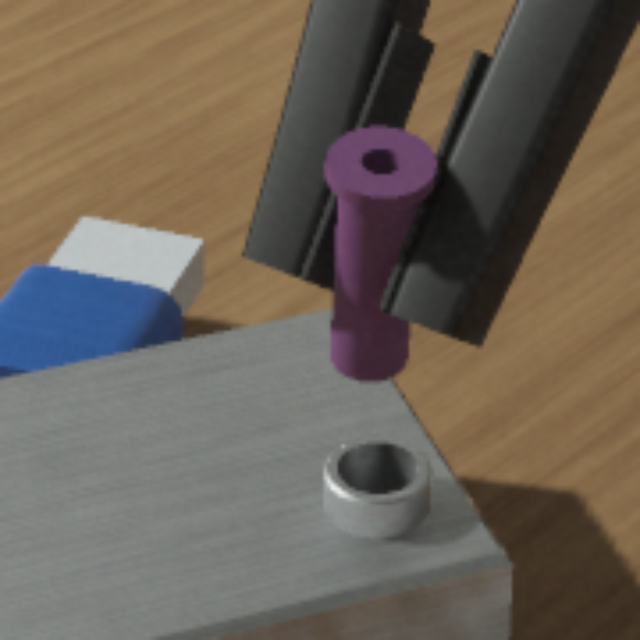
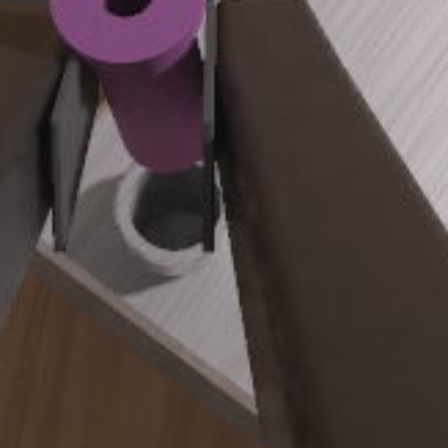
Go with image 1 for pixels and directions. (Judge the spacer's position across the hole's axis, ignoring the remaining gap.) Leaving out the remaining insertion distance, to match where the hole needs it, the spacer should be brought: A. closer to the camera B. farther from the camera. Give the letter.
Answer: B

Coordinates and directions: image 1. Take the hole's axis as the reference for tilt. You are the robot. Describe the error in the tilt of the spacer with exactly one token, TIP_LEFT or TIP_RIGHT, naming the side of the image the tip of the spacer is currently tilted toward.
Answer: TIP_LEFT

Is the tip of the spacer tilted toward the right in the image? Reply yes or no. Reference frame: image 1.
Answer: no

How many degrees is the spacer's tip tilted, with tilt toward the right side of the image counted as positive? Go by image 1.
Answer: -2°

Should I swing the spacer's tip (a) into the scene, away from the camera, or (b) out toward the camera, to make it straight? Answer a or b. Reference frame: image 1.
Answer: b

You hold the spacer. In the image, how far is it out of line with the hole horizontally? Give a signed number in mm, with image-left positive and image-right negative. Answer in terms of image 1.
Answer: +1.5 mm

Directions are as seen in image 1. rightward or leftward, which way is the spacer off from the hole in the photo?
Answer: leftward

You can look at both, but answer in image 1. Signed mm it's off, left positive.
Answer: 1.5 mm
